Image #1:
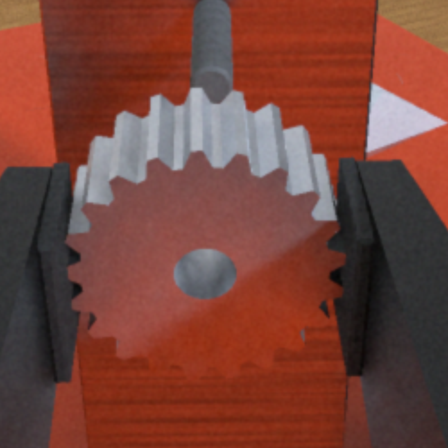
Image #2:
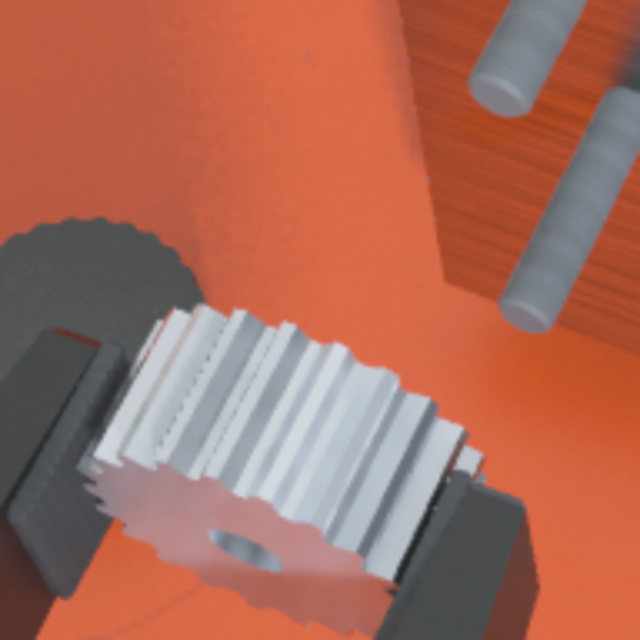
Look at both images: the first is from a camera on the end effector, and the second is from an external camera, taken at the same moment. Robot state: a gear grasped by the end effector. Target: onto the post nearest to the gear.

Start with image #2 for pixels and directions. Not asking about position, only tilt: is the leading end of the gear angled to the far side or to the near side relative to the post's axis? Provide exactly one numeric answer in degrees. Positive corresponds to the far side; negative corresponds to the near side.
-1
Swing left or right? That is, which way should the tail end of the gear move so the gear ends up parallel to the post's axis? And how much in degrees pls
1° left
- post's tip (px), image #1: (211, 87)
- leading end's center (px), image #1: (203, 204)
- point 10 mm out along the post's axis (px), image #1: (211, 119)
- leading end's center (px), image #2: (321, 403)
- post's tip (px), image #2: (496, 99)
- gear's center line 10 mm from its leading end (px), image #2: (265, 512)
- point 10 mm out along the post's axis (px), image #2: (446, 191)
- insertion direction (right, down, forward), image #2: [0.37, -0.75, 0.55]
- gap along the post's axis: 32.0 mm
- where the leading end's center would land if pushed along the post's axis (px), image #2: (487, 95)
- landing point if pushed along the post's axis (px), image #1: (205, 86)
